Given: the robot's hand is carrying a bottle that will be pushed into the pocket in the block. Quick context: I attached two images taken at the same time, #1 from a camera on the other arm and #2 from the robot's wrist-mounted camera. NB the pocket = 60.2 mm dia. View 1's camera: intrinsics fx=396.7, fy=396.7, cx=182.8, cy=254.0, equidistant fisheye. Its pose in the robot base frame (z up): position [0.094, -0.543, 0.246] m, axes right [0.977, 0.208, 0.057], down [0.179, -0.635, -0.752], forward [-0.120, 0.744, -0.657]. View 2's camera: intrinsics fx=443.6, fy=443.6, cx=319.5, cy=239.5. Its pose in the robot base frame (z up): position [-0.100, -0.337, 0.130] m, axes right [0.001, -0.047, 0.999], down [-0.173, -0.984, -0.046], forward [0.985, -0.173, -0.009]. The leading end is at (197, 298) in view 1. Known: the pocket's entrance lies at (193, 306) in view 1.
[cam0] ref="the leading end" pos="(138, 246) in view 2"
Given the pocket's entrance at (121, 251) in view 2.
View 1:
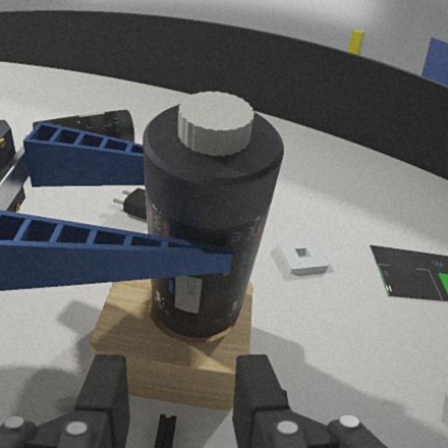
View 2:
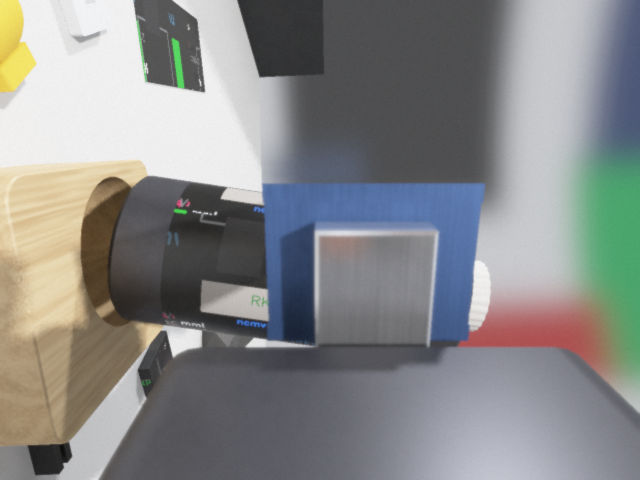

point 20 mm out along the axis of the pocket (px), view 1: (196, 285)
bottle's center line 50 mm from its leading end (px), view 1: (202, 251)
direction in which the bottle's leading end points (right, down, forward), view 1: [-0.03, 0.61, 0.79]
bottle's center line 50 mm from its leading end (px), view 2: (260, 264)
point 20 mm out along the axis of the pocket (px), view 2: (170, 249)
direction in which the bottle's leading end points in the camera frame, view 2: [-0.99, -0.15, -0.04]
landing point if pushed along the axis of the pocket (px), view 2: (122, 247)
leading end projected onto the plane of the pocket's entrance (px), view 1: (196, 305)
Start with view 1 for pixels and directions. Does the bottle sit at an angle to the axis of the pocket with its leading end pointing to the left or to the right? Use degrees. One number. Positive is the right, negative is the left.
0
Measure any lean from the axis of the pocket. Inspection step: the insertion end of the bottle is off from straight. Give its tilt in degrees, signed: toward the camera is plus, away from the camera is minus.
-11°
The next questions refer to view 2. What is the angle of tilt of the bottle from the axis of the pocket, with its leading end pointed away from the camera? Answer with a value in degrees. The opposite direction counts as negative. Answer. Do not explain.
-3
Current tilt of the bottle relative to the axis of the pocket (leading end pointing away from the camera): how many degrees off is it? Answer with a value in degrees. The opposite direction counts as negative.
-3
